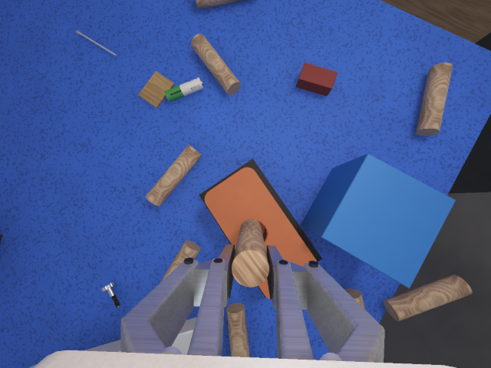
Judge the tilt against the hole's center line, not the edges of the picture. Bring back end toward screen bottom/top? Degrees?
Toward screen top, 6.5°
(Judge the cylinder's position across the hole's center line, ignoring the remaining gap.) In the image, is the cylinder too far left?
Yes
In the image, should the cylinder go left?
No
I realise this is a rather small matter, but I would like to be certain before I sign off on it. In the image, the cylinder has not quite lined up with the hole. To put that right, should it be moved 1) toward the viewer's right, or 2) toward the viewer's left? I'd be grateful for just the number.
1
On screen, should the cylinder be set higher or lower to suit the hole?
lower
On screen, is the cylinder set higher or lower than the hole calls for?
higher
